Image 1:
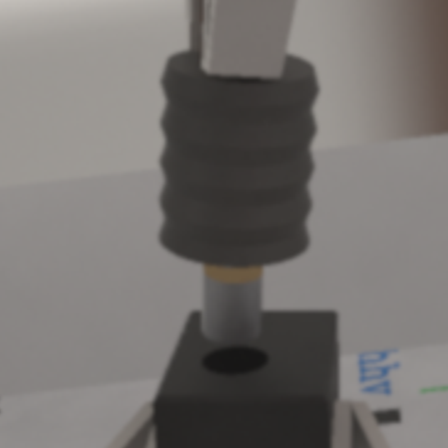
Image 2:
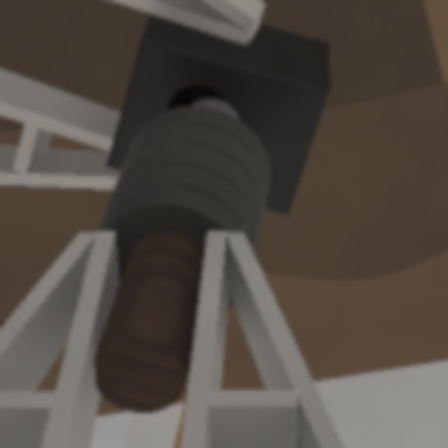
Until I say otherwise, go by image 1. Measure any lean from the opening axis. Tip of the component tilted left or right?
Left
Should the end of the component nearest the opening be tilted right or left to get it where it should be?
right
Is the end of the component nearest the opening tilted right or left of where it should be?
left
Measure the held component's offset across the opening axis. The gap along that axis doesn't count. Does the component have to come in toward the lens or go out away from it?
in
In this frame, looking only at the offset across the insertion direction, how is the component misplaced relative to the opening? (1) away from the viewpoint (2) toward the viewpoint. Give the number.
1
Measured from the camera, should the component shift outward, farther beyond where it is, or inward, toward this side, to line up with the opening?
Inward
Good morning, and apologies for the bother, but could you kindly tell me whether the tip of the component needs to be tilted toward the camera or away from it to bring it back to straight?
Toward
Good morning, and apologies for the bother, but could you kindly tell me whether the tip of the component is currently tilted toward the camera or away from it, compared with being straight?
Away
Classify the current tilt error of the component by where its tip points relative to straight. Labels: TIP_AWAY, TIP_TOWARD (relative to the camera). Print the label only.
TIP_AWAY
